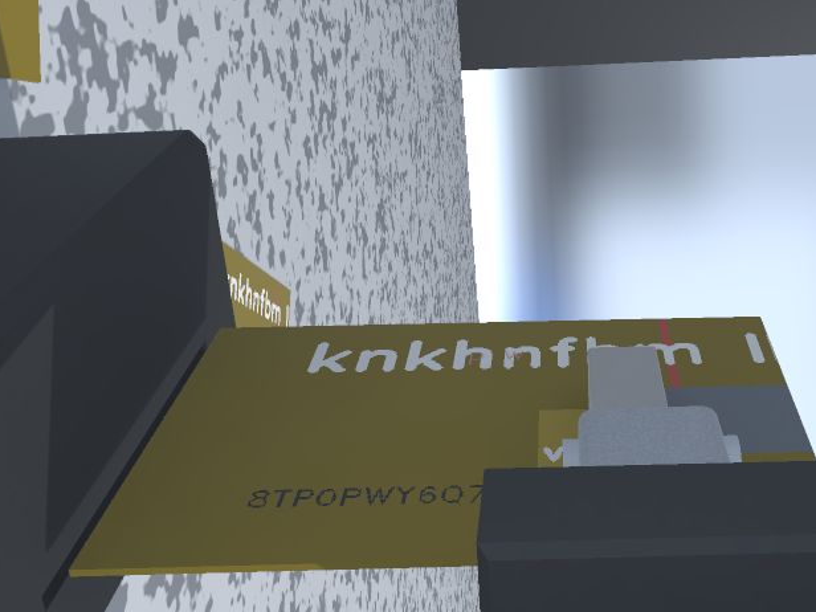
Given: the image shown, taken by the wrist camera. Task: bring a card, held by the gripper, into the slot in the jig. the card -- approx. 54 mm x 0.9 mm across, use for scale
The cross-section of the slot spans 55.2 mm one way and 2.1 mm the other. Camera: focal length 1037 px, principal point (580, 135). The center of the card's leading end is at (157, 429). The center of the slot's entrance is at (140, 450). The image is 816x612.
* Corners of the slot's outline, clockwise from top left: (204, 340), (206, 352), (46, 609), (43, 594)
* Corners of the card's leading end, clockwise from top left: (216, 332), (217, 337), (74, 567), (72, 561)
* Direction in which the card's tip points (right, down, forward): [-1.00, 0.02, -0.02]
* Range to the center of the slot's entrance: 15.6 cm
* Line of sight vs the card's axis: 69 degrees
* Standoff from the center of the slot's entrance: 2.4 mm
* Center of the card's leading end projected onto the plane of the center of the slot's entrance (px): (139, 430)
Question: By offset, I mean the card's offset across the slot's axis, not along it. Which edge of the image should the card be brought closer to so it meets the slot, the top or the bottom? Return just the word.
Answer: bottom
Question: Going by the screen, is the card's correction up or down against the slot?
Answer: The correction is down on the screen.
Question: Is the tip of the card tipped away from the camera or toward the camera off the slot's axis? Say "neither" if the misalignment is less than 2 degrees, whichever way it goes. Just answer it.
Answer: neither
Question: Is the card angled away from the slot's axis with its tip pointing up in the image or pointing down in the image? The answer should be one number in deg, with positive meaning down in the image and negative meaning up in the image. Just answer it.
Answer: -1
